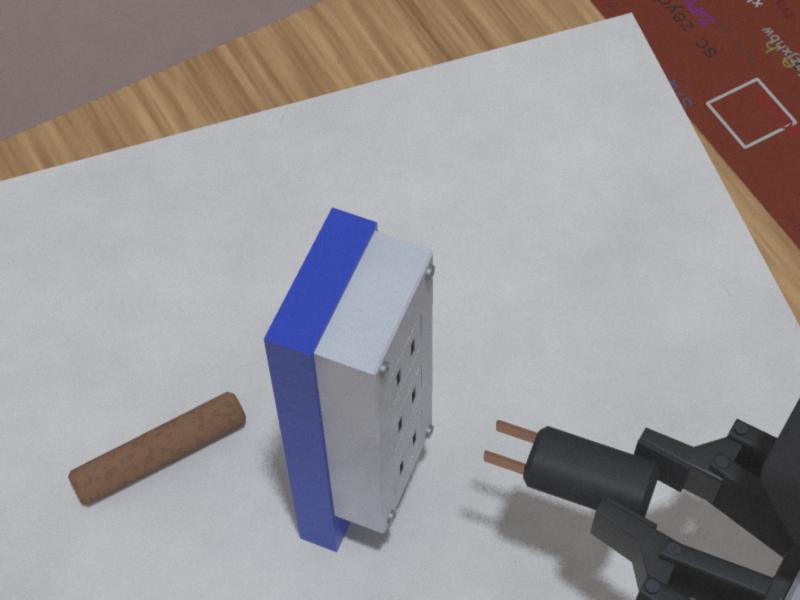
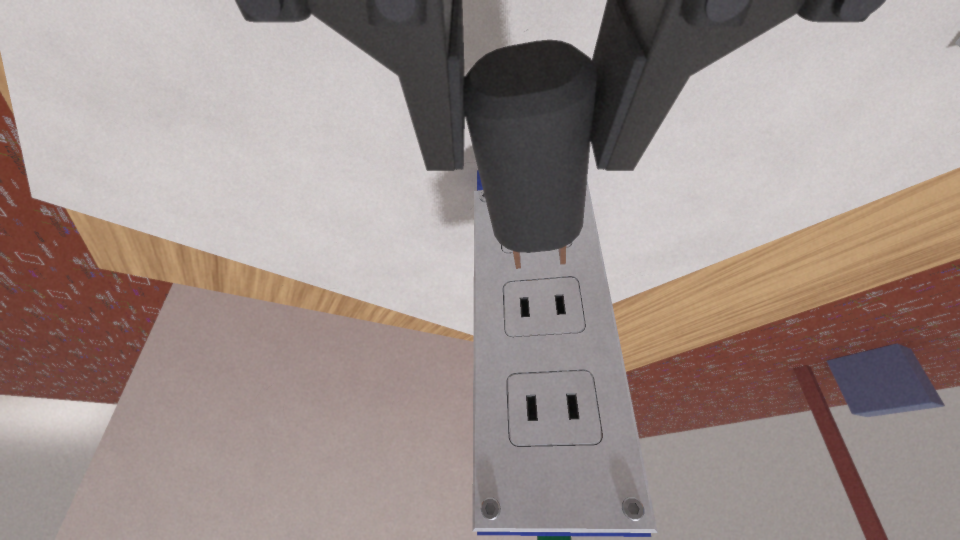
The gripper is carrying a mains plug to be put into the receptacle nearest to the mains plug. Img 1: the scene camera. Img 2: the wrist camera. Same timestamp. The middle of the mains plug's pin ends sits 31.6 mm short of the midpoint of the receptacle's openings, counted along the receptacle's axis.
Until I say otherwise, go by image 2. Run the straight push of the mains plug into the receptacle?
Yes. It's lined up and straight, so push it straight in.
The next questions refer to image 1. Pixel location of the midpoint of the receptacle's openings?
(406, 409)
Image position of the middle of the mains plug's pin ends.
(490, 440)
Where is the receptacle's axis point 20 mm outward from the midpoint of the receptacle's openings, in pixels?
(459, 428)
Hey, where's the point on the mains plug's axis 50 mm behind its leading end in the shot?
(626, 486)
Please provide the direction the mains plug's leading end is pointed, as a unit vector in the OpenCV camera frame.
[-0.93, -0.30, 0.21]
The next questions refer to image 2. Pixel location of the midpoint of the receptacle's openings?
(542, 305)
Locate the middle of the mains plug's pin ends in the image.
(539, 258)
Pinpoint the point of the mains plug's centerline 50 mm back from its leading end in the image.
(528, 114)
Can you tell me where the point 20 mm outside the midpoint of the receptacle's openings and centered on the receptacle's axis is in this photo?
(540, 278)
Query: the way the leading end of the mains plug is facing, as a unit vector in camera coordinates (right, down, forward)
[0.18, 0.49, 0.85]
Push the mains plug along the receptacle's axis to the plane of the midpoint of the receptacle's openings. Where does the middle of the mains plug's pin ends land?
(542, 305)
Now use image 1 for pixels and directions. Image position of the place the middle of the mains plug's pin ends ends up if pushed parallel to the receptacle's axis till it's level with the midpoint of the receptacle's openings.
(406, 410)
